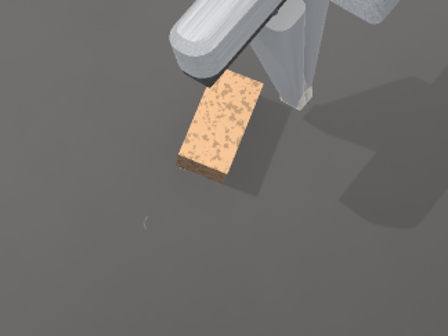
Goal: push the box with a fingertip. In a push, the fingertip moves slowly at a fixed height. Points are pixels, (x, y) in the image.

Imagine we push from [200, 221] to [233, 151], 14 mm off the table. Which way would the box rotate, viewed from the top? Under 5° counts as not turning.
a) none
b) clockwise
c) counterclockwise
c
